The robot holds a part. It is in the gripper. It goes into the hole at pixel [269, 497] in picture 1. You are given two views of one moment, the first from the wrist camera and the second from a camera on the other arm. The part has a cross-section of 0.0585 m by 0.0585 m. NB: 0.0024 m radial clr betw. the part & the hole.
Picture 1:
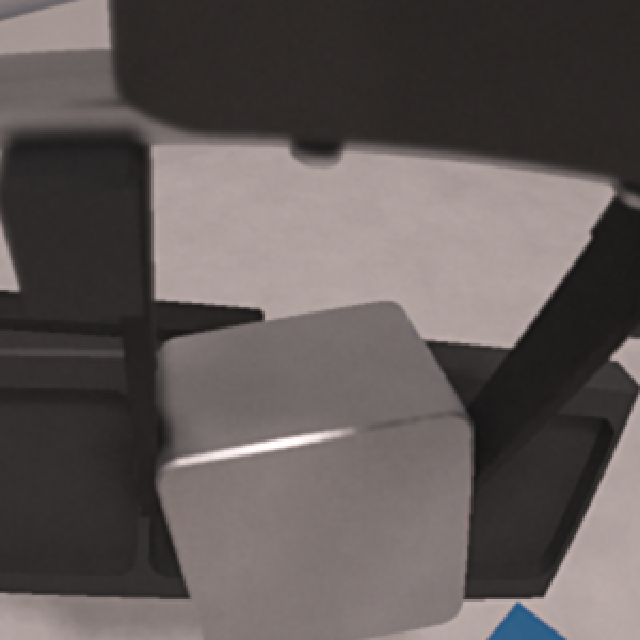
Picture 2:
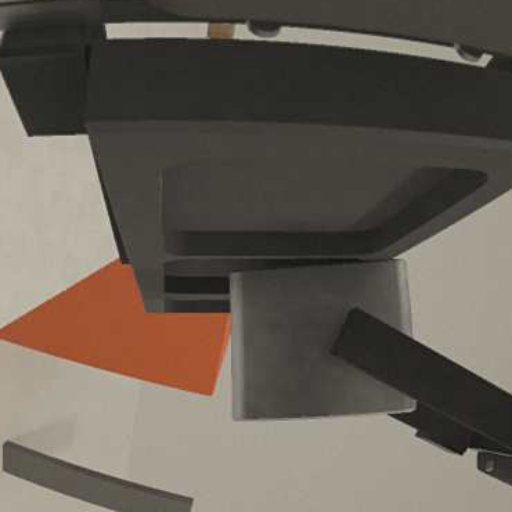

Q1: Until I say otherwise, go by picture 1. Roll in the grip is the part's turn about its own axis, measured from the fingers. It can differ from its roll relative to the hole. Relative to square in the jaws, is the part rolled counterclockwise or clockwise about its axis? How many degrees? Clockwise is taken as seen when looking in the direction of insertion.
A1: 12.8° counterclockwise
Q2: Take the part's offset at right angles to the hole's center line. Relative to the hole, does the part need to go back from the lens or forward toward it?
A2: Back from the lens, 22.3 mm.
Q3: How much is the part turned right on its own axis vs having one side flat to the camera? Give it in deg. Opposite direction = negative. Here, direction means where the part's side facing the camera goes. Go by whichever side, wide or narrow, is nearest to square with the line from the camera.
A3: 5.1
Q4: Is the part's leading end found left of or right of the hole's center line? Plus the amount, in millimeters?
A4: 10.6 mm right
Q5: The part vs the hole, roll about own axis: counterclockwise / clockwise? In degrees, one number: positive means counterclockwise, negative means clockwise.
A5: 15.2
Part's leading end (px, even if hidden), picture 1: [295, 421]
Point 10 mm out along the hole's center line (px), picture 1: [273, 522]
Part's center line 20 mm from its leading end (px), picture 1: [308, 470]
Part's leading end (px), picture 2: [315, 280]
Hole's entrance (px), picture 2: [252, 279]
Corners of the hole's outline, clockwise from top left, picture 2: [162, 258], [370, 257], [311, 292], [163, 294]
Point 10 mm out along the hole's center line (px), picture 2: [253, 307]
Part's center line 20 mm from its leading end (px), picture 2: [318, 334]
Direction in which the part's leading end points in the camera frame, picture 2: [0.00, -0.96, 0.28]
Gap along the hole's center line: 0.1 mm
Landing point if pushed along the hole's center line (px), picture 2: [315, 280]
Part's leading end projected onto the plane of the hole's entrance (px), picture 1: [295, 421]
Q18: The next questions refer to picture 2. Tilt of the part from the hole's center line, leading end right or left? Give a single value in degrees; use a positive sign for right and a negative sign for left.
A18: 0.0
